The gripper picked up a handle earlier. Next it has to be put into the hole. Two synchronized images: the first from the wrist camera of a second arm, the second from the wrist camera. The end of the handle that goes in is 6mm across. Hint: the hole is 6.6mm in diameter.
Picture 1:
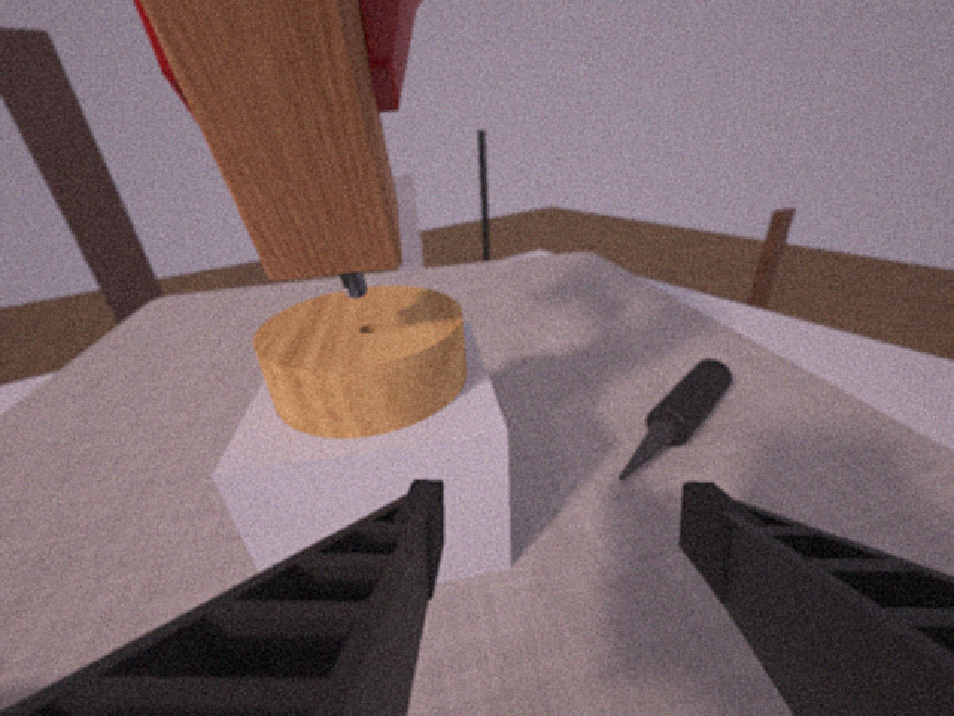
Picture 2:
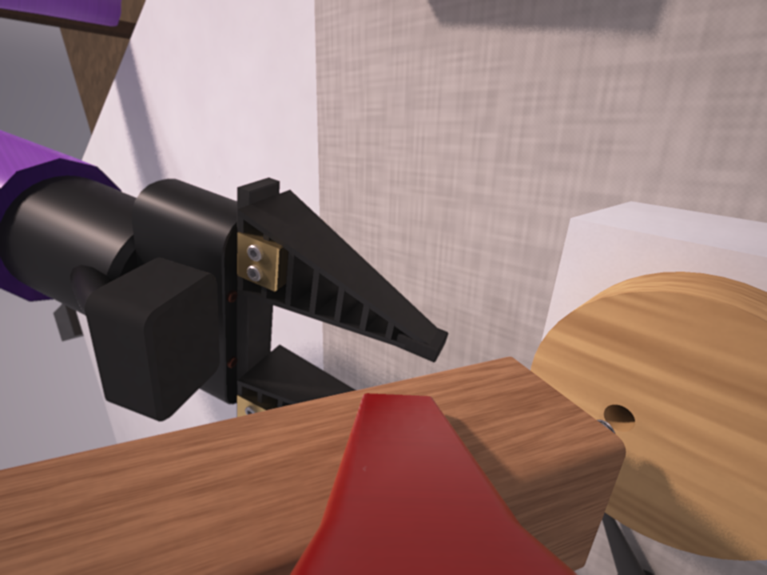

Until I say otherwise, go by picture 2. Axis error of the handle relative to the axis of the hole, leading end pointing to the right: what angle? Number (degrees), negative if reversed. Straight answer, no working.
21
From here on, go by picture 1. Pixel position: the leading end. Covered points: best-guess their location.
[356, 292]
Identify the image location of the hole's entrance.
[370, 328]
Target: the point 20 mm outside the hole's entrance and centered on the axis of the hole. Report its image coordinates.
[357, 259]
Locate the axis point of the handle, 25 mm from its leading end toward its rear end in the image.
[330, 208]
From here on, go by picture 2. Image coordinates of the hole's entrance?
[619, 418]
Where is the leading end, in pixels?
[604, 433]
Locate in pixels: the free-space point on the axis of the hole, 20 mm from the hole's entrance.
[588, 461]
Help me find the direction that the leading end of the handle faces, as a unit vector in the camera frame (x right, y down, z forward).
[0.91, -0.08, 0.41]
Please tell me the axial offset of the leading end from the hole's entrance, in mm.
11.1
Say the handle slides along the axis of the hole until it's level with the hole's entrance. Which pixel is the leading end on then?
[620, 411]
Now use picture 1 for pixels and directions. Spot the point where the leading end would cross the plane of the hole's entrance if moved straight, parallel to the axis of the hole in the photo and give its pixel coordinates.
[364, 329]
